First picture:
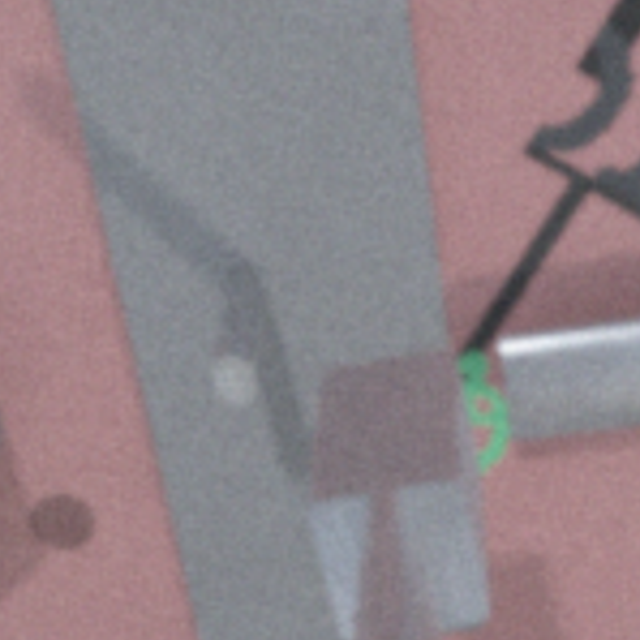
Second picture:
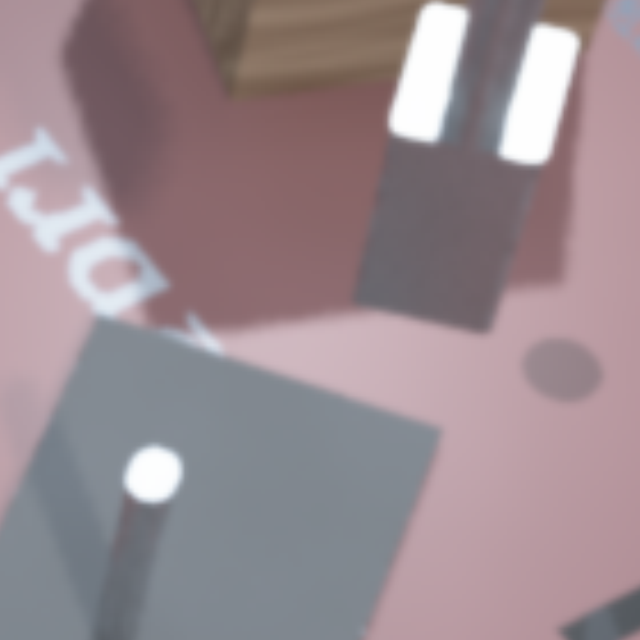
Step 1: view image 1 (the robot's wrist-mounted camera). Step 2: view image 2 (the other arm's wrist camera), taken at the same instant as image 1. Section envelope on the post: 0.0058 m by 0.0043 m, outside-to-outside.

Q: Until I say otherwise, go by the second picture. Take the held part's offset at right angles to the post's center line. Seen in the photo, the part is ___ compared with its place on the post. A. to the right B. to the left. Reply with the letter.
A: A
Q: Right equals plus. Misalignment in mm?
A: 18.9 mm
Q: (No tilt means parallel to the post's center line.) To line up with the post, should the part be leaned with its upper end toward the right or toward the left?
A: Its upper end should be leaned toward the right.
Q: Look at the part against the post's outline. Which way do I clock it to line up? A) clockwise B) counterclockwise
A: A
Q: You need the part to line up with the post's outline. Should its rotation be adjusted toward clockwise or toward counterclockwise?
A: It should be adjusted toward clockwise.
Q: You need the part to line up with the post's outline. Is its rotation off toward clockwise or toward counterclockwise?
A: It's off toward counterclockwise.
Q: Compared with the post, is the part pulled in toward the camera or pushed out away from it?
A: Pushed out
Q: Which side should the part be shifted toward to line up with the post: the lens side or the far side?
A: the lens side
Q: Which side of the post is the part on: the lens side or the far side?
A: the far side
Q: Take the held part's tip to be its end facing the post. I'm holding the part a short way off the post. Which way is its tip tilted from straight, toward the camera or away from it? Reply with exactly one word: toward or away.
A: away
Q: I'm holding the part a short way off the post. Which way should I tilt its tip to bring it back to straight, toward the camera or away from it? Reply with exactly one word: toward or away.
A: toward
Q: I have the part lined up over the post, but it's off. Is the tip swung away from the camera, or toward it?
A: Away from the camera.
